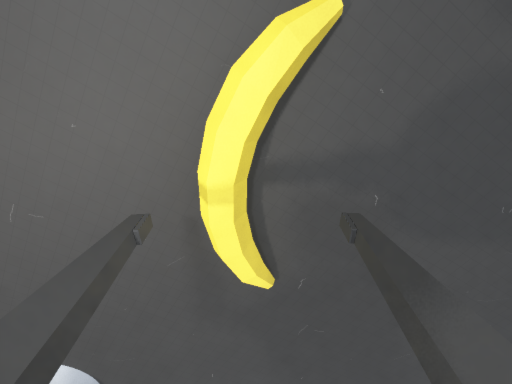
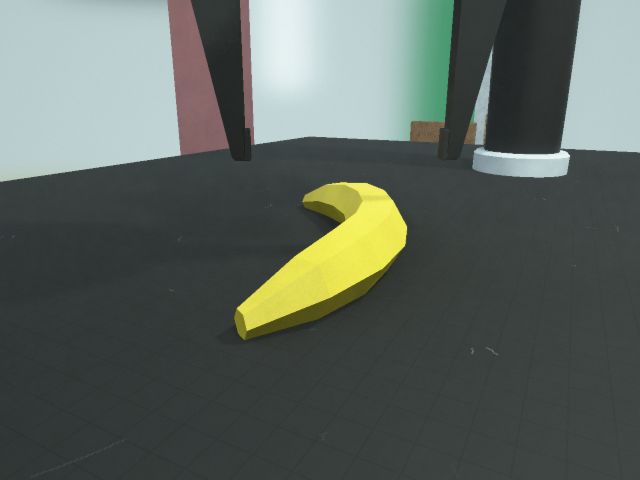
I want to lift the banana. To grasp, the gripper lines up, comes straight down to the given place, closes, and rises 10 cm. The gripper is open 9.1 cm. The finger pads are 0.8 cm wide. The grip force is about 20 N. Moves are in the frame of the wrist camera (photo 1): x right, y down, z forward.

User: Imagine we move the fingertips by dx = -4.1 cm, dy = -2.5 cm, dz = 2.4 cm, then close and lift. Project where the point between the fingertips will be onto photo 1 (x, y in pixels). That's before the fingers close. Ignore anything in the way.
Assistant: (178, 171)

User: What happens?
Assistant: It's held firmly, and lifts cleanly.

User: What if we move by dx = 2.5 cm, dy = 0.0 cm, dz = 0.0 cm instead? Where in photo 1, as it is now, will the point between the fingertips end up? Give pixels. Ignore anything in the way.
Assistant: (297, 219)

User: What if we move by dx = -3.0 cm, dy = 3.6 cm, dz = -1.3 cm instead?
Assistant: (174, 307)
